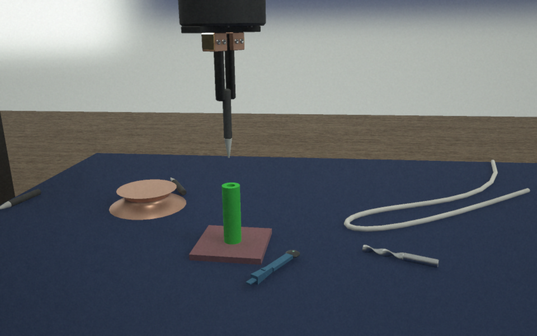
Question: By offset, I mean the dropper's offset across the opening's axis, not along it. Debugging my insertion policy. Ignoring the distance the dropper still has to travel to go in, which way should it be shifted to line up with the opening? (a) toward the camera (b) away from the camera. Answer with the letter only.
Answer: a
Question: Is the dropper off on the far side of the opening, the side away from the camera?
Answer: Yes
